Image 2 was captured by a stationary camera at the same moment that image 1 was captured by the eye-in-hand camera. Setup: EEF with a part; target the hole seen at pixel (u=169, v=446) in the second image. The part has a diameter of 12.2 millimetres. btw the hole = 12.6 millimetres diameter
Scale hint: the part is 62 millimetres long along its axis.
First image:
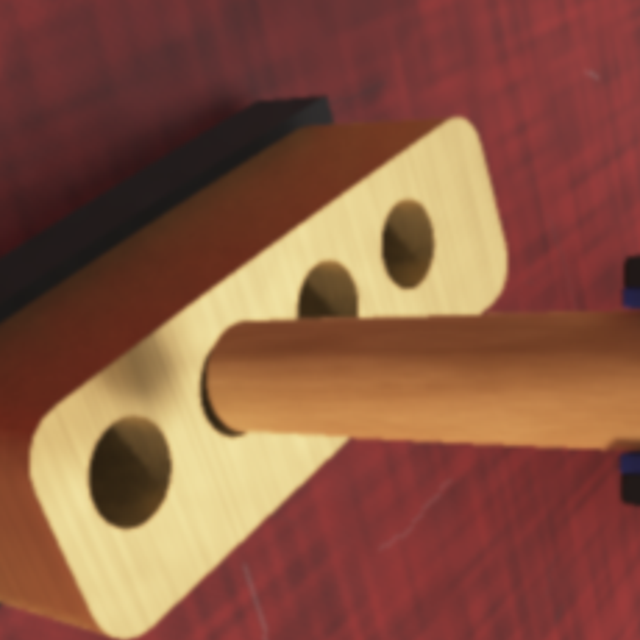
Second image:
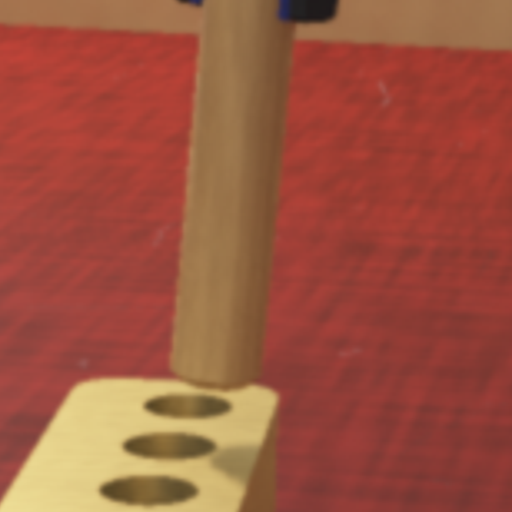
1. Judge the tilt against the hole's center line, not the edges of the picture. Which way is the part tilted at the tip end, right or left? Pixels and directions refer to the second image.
Left
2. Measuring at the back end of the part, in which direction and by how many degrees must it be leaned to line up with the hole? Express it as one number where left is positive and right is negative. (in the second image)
+4°
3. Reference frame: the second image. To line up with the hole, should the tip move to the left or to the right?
Left
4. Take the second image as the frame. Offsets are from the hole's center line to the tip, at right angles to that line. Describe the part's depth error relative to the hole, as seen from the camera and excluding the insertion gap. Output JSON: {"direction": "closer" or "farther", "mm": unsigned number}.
{"direction": "farther", "mm": 5.2}
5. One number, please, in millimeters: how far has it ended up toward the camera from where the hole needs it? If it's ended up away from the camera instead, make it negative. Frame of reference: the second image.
-5.2 mm
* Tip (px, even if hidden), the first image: [237, 376]
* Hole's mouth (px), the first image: [236, 384]
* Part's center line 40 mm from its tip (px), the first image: [548, 379]
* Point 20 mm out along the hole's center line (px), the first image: [371, 397]
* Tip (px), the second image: [215, 381]
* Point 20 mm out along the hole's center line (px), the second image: [171, 298]
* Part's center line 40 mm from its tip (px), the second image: [242, 86]
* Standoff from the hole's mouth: 7.4 mm
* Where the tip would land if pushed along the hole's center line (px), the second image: [214, 434]
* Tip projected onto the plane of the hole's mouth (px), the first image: [190, 371]
